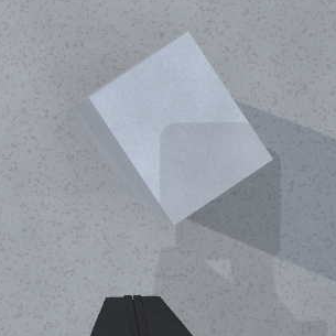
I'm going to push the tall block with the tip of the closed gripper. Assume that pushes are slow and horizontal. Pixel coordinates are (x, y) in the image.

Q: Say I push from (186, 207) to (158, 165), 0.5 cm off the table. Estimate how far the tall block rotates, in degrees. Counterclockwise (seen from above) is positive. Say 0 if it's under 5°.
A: 0
